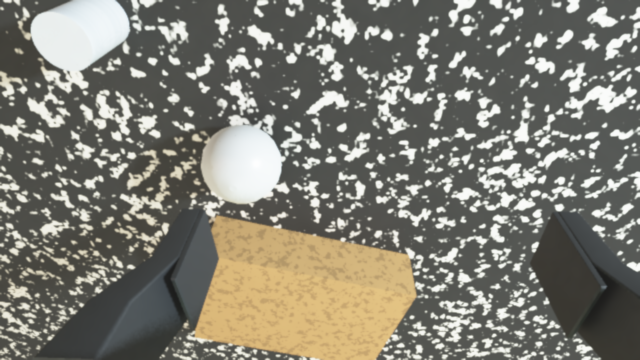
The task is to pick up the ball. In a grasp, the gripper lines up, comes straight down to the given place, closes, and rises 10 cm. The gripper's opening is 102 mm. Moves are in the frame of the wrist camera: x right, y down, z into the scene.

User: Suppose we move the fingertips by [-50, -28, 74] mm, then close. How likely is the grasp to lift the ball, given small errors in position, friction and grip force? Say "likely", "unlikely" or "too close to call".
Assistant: too close to call

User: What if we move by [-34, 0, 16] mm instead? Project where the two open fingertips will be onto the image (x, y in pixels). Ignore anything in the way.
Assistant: [132, 228] and [417, 231]

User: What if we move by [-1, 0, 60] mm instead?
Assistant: [244, 217] and [462, 219]
